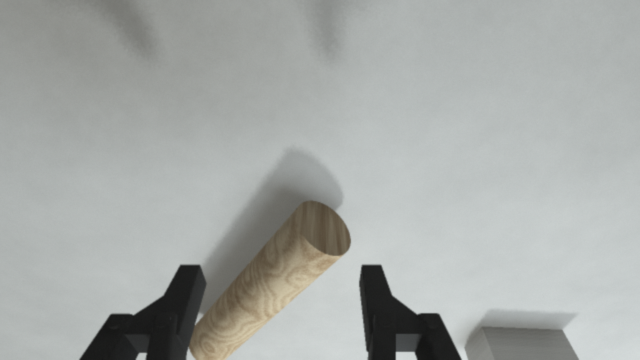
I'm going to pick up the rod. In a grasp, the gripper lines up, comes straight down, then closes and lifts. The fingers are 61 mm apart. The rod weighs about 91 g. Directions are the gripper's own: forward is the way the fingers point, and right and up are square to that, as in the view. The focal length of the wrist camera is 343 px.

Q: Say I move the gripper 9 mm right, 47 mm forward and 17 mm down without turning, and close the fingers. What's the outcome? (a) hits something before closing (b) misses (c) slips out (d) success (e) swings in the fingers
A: c

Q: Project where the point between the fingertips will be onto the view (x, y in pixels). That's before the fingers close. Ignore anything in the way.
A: [307, 217]

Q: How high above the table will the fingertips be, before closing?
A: 16 mm
